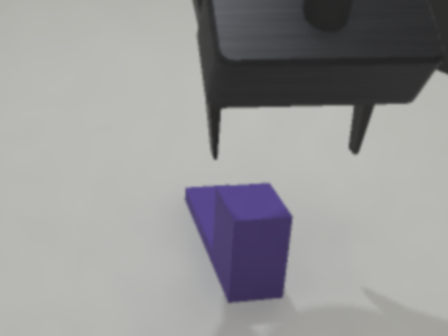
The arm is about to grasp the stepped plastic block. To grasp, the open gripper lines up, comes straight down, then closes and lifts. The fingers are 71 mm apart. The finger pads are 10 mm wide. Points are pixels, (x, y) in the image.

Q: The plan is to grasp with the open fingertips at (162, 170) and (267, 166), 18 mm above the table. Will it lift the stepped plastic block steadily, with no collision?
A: No
